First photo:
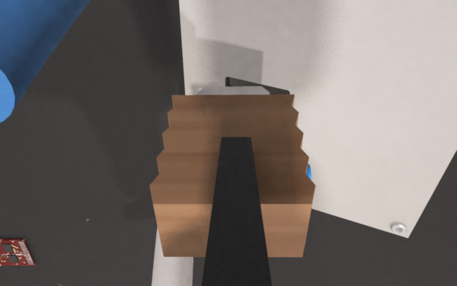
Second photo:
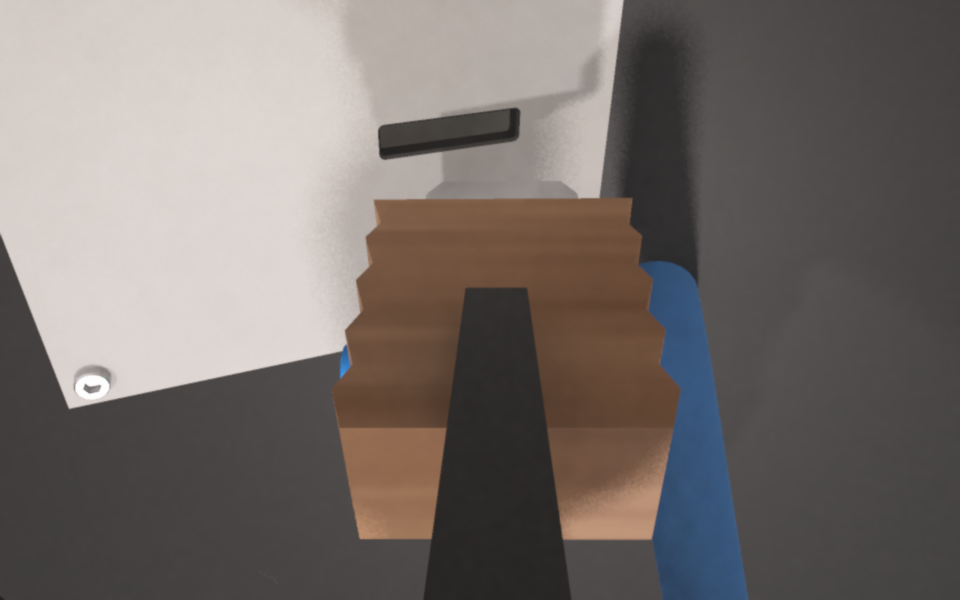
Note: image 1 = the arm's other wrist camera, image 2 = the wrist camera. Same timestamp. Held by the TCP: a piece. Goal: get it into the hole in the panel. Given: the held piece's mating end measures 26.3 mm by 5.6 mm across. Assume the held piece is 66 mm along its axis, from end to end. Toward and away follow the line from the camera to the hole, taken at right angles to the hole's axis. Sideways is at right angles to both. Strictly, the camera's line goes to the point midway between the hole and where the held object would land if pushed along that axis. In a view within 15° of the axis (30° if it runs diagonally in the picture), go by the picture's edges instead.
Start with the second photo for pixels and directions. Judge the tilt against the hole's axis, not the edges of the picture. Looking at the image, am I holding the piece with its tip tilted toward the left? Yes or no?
No
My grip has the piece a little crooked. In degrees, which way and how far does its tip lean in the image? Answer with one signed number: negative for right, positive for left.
-18°
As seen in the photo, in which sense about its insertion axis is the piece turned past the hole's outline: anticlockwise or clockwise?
anticlockwise
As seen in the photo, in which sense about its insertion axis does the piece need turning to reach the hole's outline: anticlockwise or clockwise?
clockwise
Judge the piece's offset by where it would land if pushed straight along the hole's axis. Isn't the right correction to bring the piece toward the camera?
Yes
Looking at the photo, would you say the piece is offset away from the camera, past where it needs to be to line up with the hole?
Yes
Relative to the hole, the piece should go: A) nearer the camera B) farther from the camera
A
